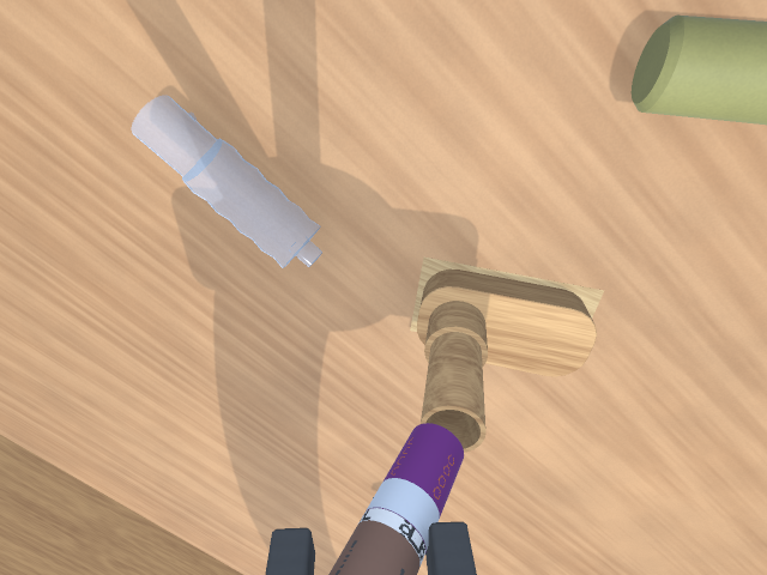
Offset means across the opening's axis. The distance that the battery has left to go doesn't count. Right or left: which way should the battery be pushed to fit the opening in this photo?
It should be pushed to the right.

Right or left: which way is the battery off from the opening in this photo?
It's off to the left.

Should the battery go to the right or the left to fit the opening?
It should go to the right.

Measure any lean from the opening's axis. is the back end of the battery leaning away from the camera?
no

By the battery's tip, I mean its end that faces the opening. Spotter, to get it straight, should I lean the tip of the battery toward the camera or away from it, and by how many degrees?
Toward the camera, 2°

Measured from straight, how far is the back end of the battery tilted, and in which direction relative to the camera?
2°, toward the camera

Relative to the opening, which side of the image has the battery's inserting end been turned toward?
Right

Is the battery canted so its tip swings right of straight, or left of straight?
Right

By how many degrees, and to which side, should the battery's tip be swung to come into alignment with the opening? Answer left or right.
17 degrees, left
